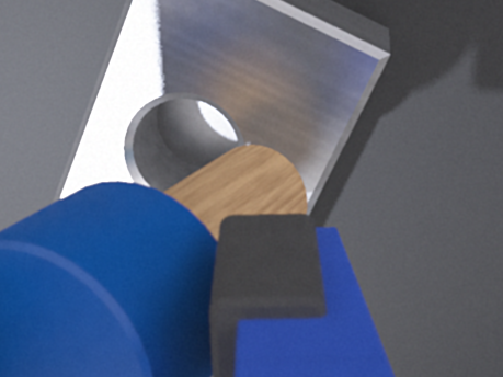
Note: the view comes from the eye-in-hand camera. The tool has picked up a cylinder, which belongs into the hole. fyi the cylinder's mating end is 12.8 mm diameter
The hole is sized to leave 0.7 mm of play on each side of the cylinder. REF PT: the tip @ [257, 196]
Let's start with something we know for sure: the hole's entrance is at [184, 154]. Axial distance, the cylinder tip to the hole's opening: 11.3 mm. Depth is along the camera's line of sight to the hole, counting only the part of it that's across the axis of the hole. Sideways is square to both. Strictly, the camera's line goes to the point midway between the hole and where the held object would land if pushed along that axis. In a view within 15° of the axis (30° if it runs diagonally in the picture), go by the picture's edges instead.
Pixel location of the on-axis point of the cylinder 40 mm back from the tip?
[68, 342]

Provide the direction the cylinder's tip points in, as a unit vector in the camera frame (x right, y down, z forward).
[0.38, -0.40, 0.83]

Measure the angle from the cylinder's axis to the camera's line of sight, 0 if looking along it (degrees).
30°

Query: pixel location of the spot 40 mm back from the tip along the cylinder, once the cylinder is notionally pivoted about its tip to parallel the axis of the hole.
[202, 362]

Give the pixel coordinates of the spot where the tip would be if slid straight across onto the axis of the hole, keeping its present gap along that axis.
[167, 182]

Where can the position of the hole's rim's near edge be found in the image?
[205, 106]

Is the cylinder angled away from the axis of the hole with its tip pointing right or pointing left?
right

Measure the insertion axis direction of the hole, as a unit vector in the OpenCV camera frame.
[0.09, -0.44, 0.89]

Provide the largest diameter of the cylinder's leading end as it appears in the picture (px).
107 px

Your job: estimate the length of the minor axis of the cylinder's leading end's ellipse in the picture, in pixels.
91 px

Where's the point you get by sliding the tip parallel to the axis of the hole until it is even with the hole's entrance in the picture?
[267, 167]

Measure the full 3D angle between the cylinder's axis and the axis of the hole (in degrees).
17°
